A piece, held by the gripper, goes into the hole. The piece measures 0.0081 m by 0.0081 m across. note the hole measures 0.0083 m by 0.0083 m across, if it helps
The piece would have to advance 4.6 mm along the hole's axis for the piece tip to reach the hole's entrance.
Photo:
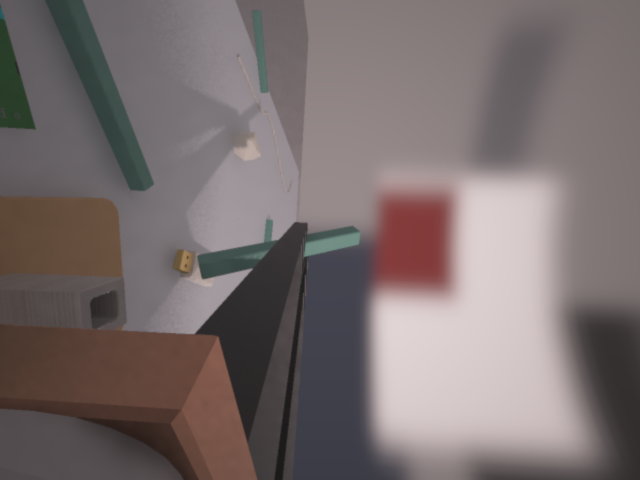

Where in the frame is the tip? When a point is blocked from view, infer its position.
(199, 267)

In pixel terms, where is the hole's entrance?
(105, 309)

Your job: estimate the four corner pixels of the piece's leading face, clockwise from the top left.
(196, 255), (199, 264), (201, 279), (199, 269)

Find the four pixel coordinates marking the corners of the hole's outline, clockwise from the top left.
(90, 299), (117, 289), (119, 317), (93, 331)

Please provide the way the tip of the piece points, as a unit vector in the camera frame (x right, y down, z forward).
[-0.88, 0.18, -0.44]

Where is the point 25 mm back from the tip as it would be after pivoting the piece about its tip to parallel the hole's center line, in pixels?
(260, 269)

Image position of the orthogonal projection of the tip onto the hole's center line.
(122, 310)

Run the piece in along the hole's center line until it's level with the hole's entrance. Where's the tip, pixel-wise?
(188, 266)

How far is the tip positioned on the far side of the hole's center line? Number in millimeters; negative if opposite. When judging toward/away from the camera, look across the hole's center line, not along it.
38

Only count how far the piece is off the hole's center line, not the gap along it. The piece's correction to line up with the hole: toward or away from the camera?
Toward

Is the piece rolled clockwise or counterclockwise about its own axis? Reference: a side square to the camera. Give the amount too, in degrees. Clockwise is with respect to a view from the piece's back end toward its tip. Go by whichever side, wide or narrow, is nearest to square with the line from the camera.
33.2° counterclockwise

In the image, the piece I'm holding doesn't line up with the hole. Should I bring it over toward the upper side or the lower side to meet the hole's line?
lower

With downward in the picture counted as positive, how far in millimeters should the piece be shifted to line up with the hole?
+14 mm

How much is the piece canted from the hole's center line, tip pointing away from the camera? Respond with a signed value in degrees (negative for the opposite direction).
-27.4

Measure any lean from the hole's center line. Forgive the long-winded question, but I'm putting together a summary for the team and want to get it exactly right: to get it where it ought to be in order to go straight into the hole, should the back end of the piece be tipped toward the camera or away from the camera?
Toward

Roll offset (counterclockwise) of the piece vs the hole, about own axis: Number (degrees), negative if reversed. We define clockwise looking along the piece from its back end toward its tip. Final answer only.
22.3
